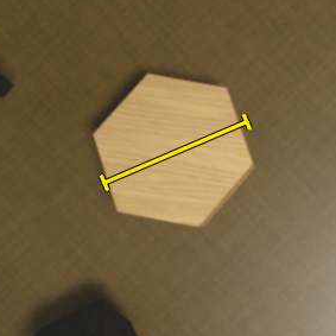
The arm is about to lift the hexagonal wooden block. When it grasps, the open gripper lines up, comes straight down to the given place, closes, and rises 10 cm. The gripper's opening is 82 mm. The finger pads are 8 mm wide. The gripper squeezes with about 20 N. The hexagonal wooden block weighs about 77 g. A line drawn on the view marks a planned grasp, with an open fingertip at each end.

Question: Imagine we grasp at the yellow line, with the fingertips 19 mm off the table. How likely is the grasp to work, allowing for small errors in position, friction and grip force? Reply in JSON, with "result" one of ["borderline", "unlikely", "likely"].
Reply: {"result": "likely"}
